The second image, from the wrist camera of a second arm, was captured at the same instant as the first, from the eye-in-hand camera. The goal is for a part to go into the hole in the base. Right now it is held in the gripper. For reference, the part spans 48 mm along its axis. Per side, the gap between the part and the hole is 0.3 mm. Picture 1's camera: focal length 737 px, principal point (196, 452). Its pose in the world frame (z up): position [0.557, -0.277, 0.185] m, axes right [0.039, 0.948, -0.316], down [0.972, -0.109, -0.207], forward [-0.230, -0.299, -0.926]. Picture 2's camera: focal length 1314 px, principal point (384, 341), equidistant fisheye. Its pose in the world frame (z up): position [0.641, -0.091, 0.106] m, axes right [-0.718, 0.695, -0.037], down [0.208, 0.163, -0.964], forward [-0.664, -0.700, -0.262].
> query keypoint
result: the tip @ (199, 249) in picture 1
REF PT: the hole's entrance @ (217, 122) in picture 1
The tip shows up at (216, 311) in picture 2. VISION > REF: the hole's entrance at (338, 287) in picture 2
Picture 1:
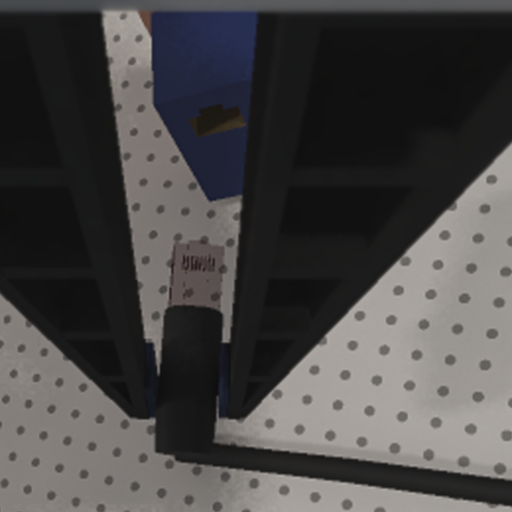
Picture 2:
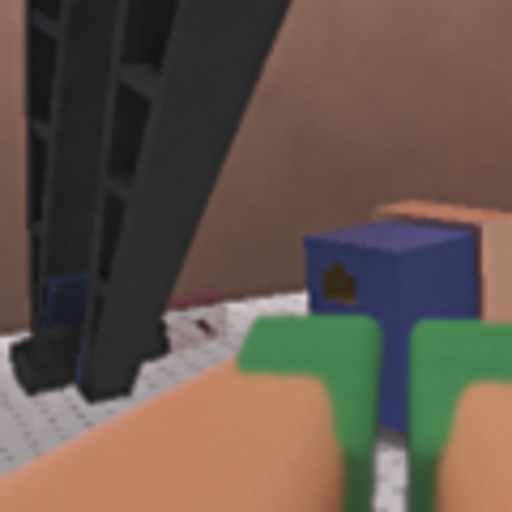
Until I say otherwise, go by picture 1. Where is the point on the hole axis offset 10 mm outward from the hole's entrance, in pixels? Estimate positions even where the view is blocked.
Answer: (219, 159)

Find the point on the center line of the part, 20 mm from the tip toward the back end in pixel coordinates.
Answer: (192, 333)

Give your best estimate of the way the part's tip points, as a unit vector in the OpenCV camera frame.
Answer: [0.07, -0.99, 0.10]

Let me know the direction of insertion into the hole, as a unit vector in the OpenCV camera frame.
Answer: [-0.04, -0.97, 0.23]

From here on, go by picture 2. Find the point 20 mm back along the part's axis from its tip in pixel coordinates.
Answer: (136, 335)

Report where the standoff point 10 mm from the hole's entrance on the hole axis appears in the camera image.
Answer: (306, 295)

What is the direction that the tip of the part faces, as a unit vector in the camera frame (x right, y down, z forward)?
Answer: [0.81, -0.26, 0.53]

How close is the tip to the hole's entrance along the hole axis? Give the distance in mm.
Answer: 31.7 mm

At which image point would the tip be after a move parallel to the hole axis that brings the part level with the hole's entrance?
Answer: (322, 285)

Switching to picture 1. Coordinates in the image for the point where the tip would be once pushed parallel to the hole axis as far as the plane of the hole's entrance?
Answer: (193, 129)

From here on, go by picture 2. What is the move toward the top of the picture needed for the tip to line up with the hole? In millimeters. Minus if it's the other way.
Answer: -1.3

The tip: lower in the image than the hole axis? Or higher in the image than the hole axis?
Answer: Higher

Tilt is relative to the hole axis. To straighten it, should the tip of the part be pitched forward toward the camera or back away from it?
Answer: The tip should be pitched back away from the camera.

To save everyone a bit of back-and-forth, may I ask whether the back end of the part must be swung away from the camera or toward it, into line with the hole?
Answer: Toward

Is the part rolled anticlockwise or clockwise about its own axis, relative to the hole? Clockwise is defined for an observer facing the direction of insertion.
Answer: Clockwise

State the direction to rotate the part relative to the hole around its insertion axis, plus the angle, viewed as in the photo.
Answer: counterclockwise, 19°

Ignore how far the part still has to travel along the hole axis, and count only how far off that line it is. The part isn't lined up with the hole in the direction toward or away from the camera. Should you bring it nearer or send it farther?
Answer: Nearer

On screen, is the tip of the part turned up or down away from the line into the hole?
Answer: up

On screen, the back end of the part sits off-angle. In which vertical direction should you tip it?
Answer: Up

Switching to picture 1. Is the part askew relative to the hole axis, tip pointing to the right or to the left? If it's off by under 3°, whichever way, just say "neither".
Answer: Right

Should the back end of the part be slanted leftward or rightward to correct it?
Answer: It should be slanted rightward.
